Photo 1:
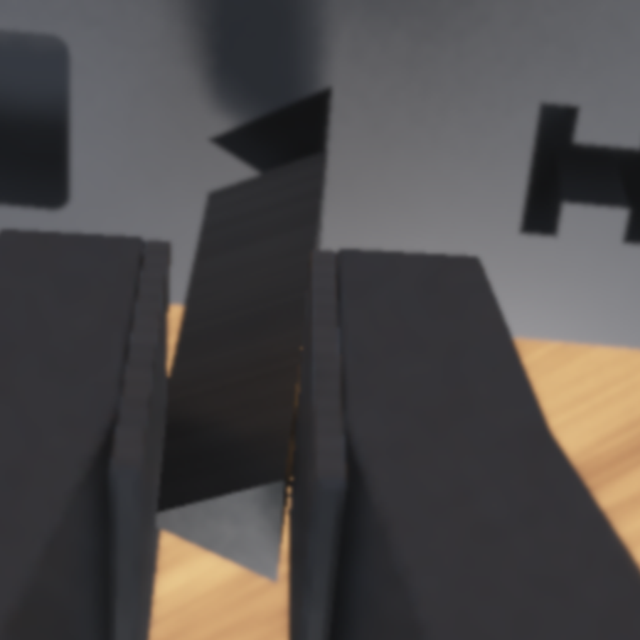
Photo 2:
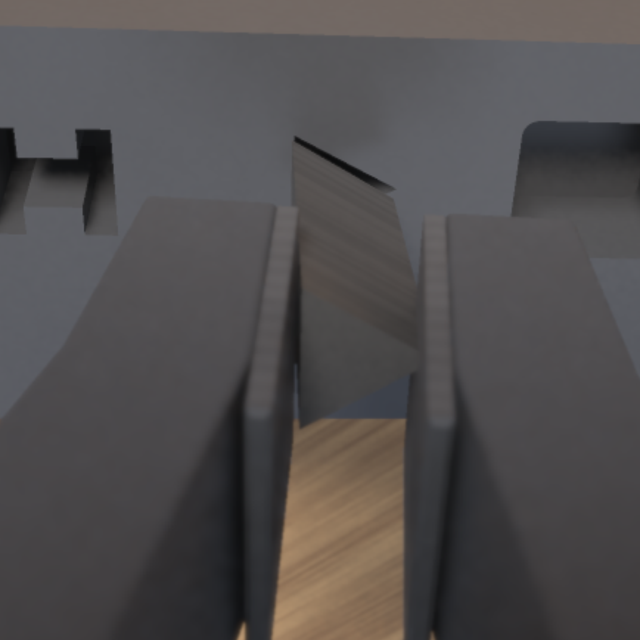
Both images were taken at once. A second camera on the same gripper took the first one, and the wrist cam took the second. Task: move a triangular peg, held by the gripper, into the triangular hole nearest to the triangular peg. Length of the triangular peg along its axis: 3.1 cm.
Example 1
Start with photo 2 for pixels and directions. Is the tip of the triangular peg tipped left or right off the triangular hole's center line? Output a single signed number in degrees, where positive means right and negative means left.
-2

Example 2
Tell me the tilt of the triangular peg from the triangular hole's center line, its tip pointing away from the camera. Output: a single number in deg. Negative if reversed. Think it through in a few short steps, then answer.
Tip at [325, 197]
30 mm back along its center line: [345, 352]
If it were straight, that would be at [336, 443]
The difference has a component of 81.1 px closer to the camera
At about 11.27 px/mm, that's 81.1 / 11.27 = 7.2 mm
Its rear end leans asin(7.2 / 30) = 14° that way, so its tip points farther from the camera
Answer: 14

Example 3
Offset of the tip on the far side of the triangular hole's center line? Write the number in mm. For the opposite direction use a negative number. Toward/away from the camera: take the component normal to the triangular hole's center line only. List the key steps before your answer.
Photo 2: tip at [325, 197], triangular hole at [327, 187]
Photo 1: tip at [285, 200], triangular hole at [287, 147]
Let g be the gap along the axis, d the offset away from photo 2's camera, and s the offset to the right in photo 2
s ≈ -0.2 mm
In photo 2 it looks 0.8 mm out along the axis: 0.55 g + 0.84 d = 0.8
In photo 1 it looks 3.9 mm out along the axis: 0.41 g - 0.9 d + 0.16 s = 3.9
Solving: g = 4.8 mm, d = -2.2 mm
Answer: -2.2

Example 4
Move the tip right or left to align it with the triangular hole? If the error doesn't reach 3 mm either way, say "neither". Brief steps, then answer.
Tip at [325, 197], triangular hole at [327, 187]
Gap along the axis ≈ 4.9 mm
Pushed straight in, it lands at [324, 167]
Its miss has a component of 2.6 px left
Scale that way ≈ 11.32 px/mm
Offset = 2.6 / 11.32 = 0.2 mm
Answer: neither
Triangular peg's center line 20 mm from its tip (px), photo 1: [254, 394]
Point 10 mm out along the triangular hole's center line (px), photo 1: [276, 203]
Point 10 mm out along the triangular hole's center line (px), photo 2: [330, 253]
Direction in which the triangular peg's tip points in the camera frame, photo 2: [-0.10, -0.39, 0.92]
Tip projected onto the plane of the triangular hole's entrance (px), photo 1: [290, 172]
